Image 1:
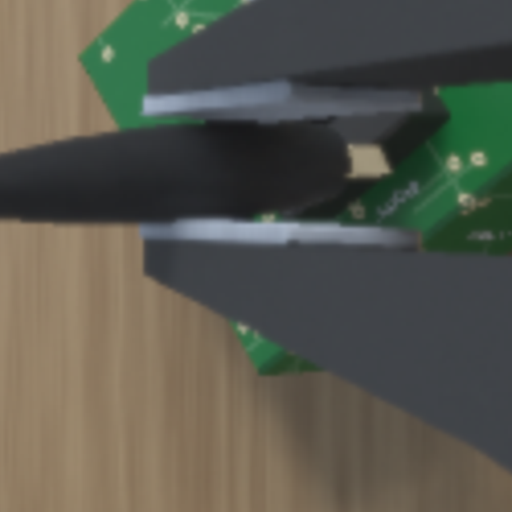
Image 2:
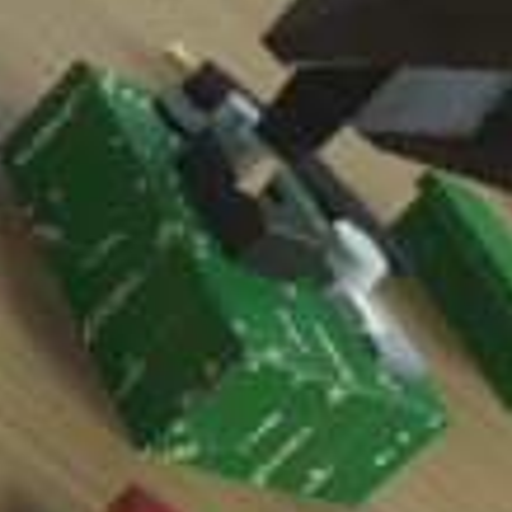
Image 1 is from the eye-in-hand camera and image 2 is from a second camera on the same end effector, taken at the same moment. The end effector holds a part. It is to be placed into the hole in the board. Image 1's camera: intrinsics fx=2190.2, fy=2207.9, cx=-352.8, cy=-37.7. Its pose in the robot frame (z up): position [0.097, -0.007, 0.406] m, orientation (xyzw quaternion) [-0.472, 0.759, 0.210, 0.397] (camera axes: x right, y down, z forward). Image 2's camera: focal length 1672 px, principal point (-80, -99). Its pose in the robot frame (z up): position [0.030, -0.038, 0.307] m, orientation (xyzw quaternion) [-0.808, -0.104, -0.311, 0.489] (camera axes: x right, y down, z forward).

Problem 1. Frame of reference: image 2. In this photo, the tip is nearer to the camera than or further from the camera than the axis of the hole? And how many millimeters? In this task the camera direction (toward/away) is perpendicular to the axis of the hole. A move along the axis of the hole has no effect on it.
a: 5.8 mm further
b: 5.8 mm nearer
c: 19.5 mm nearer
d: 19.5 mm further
b

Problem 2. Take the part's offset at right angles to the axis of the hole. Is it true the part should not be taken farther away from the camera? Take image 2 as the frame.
No

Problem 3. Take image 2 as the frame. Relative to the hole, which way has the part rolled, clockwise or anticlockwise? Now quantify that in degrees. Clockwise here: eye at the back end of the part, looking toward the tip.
clockwise, 36 deg

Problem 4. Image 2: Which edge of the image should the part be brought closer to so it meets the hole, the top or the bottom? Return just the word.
bottom

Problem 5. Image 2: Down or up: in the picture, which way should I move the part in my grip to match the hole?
down

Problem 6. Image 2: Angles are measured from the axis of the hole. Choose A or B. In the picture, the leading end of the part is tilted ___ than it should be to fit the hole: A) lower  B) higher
A

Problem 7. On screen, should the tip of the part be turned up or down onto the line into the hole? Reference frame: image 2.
up
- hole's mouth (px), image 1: (310, 118)
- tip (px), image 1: (359, 159)
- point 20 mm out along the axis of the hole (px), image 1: (155, 114)
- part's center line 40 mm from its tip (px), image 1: (16, 186)
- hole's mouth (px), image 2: (268, 184)
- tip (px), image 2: (245, 182)
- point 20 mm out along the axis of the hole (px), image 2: (395, 57)
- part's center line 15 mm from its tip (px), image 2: (336, 79)
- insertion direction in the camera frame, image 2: [-0.60, 0.73, 0.33]
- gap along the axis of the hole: 0.3 mm
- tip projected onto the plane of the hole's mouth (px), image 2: (243, 184)
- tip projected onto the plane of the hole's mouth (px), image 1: (361, 159)

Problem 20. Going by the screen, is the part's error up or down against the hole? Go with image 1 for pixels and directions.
The error is down on the screen.

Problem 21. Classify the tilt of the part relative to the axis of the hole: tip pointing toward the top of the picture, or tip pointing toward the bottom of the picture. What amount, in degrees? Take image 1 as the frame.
up, 3 deg

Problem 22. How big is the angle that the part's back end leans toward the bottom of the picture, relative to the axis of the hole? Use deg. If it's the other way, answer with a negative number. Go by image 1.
3
